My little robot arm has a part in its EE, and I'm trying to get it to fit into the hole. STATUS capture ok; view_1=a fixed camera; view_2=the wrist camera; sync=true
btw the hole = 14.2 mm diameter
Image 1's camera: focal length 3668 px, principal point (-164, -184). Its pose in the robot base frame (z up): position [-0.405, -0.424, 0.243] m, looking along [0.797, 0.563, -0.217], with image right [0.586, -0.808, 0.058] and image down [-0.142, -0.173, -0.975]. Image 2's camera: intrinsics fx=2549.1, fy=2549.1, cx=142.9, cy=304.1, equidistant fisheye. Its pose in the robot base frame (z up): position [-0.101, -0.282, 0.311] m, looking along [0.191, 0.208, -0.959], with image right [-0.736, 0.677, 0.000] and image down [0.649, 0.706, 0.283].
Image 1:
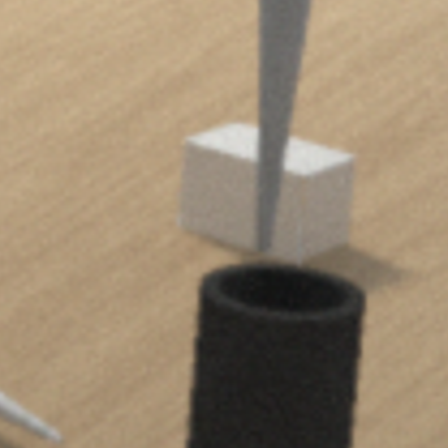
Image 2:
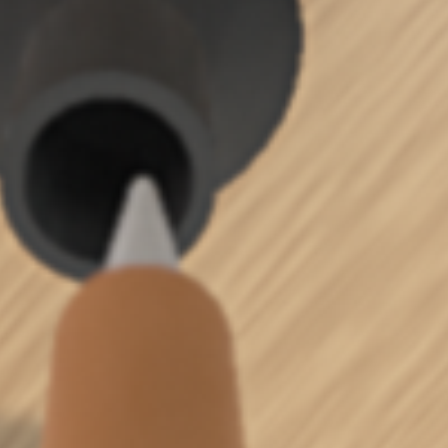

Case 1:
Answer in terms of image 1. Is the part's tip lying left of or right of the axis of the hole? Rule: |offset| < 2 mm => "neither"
Left

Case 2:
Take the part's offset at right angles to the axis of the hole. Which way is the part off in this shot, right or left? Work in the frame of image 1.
It's off to the left.

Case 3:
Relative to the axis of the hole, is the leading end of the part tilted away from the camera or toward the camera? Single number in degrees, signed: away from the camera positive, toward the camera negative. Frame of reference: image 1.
0

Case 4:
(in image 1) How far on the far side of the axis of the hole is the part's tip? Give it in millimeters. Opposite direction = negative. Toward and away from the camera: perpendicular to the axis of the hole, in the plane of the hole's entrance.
-1.6

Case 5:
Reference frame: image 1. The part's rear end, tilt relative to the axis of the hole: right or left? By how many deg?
0°
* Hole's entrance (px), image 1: (282, 290)
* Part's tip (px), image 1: (263, 249)
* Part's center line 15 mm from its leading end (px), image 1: (274, 117)
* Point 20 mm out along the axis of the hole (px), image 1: (298, 116)
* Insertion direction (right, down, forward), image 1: [-0.06, 0.97, 0.22]
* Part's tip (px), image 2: (143, 188)
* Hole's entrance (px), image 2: (108, 180)
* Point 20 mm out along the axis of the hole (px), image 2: (104, 244)
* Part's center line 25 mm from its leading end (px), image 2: (143, 273)
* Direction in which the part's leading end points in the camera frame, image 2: [0.00, -0.28, 0.96]
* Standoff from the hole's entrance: 5.1 mm
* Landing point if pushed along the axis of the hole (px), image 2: (143, 173)
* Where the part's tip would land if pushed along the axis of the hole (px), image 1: (259, 293)
